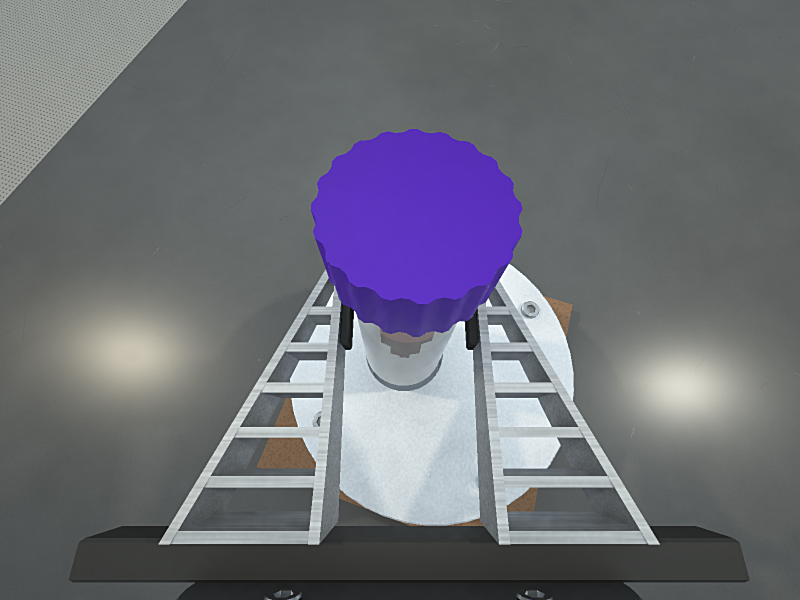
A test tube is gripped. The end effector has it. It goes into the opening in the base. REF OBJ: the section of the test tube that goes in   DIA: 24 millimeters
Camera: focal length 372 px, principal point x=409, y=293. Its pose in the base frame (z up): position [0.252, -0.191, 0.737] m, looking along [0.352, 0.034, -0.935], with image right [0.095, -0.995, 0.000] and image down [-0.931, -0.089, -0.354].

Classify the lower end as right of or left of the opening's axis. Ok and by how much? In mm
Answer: 0.3 mm left

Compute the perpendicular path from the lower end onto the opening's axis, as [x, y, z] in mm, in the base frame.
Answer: [0.3, -0.3, 0.0]

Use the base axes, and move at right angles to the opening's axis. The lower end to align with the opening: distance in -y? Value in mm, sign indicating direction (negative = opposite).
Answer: +0.3

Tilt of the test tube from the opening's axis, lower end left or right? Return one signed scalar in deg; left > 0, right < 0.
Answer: +2

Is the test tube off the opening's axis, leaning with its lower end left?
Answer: yes

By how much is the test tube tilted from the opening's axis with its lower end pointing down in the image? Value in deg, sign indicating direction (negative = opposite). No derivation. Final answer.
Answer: +3

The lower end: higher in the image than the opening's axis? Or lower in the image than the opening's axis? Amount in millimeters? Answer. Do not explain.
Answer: 0.2 mm lower
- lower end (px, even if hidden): x=403, y=348
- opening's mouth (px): x=404, y=351
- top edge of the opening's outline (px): x=404, y=314
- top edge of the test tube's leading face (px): x=403, y=317
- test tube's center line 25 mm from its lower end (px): x=406, y=322
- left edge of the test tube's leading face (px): x=369, y=348
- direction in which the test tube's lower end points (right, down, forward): [-0.04, 0.41, 0.91]

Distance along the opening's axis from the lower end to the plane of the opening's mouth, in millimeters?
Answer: Can't tell exactly from nearly end-on: roughly 4 to 18 mm. A look from the side would help.
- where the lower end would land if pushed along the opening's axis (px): x=403, y=352
